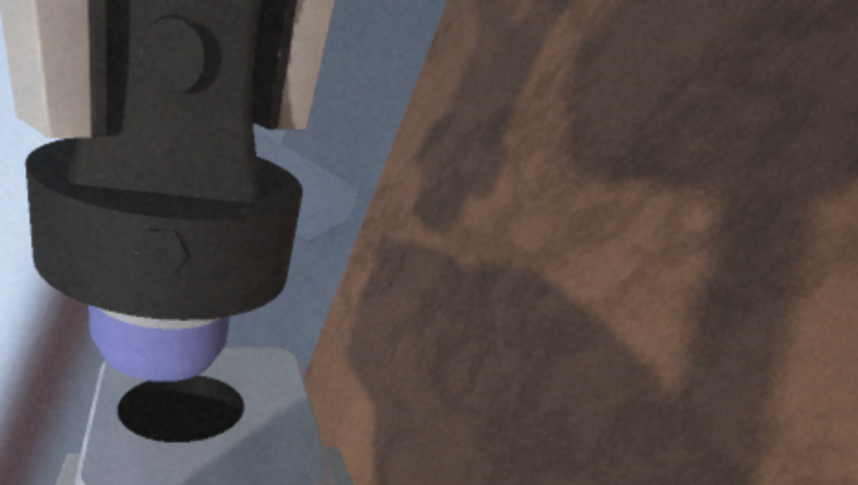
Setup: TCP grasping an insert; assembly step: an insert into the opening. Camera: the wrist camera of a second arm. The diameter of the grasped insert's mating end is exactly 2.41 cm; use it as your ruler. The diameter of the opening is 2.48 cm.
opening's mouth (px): [181, 405]
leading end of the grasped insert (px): [158, 350]
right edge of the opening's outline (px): [244, 402]
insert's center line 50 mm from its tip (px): [176, 16]
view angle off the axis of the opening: 58°
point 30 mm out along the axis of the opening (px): [173, 252]
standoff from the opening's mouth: 13 mm
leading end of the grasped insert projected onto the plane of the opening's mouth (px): [162, 410]
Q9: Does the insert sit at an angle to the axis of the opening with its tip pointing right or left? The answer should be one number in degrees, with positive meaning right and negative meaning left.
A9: -6
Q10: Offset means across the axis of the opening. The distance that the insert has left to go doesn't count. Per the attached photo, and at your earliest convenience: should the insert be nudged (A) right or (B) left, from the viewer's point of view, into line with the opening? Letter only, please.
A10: A
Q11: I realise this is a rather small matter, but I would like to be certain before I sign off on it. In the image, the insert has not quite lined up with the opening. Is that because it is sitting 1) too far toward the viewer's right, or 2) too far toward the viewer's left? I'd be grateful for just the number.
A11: 2
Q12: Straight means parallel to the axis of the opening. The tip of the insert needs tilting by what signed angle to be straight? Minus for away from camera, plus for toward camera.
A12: +3°
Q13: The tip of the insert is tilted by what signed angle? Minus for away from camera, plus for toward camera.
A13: -3°
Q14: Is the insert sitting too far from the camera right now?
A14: No
